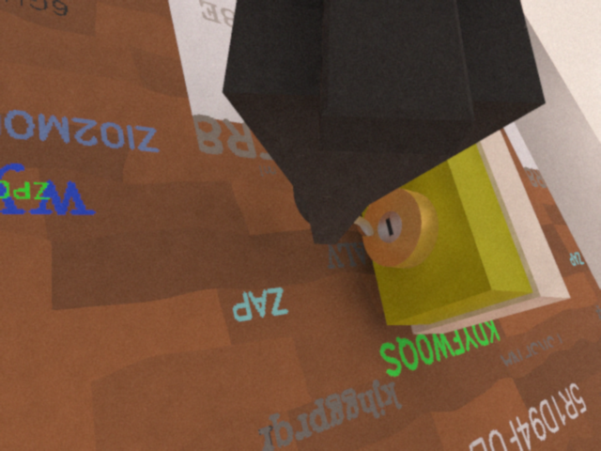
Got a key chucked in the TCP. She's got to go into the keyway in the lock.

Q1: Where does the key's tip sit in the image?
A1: [371, 233]
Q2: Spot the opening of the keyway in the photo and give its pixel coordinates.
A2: [389, 226]
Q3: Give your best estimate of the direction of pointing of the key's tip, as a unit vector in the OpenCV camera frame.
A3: [0.70, 0.40, 0.59]
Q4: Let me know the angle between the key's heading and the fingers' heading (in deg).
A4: 45
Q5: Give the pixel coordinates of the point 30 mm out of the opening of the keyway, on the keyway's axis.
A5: [331, 217]
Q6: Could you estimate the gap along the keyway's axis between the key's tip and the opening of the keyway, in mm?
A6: 1.2
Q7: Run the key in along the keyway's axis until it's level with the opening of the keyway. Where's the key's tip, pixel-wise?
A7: [373, 233]
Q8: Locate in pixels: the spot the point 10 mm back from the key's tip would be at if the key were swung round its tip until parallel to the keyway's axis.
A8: [353, 230]
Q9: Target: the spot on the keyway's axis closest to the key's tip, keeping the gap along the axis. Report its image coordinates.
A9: [387, 226]
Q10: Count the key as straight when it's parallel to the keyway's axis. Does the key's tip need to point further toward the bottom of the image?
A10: No
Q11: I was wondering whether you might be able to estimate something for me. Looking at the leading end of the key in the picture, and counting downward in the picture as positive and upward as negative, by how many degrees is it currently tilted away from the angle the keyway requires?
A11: +17°
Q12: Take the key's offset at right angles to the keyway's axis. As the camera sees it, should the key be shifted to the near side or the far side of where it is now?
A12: the near side
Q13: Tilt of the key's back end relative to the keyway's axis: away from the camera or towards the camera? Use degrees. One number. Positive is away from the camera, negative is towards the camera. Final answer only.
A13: -5
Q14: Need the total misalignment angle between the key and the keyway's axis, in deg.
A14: 18
